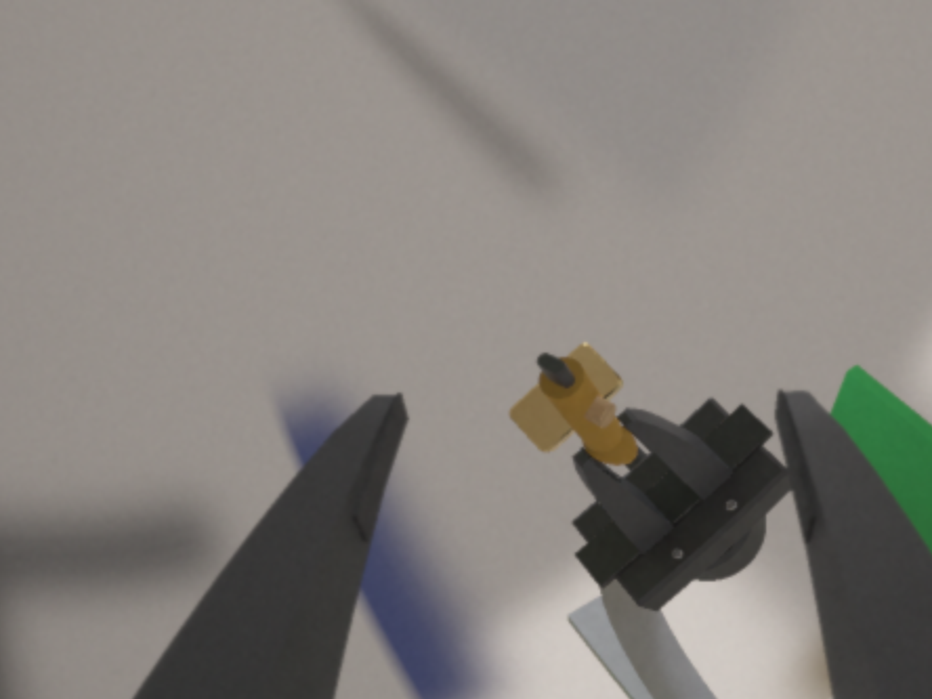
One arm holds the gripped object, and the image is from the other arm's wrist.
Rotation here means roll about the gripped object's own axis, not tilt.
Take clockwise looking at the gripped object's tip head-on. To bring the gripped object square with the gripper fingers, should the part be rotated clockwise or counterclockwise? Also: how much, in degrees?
Clockwise, 20°
